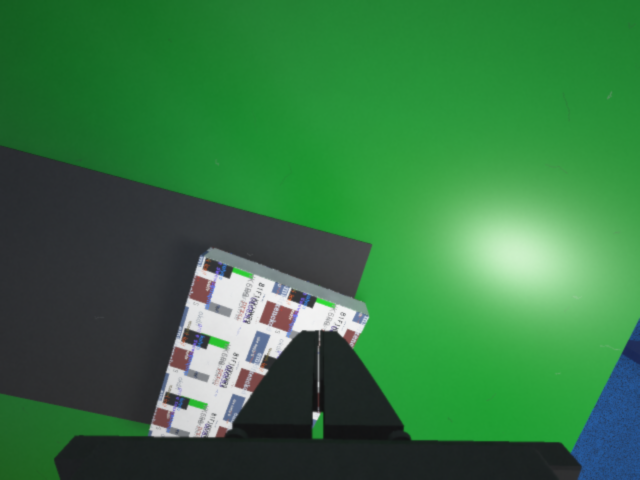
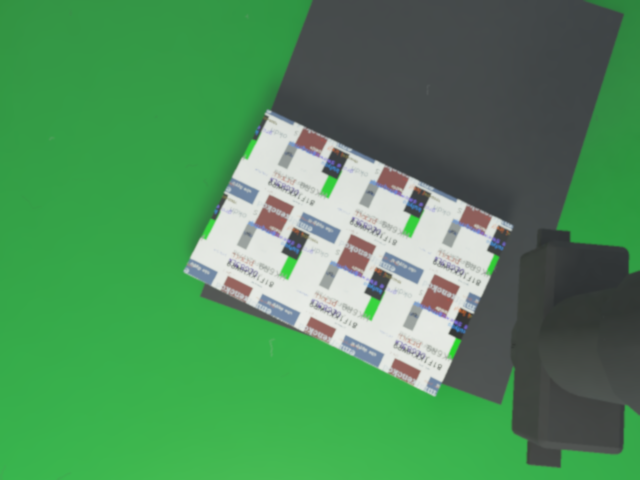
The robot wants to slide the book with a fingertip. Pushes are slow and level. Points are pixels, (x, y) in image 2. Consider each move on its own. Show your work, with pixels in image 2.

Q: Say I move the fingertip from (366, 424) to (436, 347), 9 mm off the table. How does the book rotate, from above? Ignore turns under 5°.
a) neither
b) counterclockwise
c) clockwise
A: Center of mass: (348, 250)
Looking along the push, its line passes 87 mm right of the center of mass.
Pushing on the right turns it counterclockwise.
Answer: b

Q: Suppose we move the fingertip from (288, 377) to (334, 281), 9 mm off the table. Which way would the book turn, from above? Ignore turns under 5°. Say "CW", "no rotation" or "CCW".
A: Center of mass: (348, 250)
Looking along the push, its line passes 1 mm right of the center of mass.
That leaves almost no lever to turn it.
Answer: no rotation

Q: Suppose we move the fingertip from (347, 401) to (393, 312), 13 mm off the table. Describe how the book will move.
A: Center of mass: (348, 250)
Looking along the push, its line passes 45 mm right of the center of mass.
Pushing on the right turns it counterclockwise.
Answer: It slides, and turns counterclockwise by about 20° (seen from above).
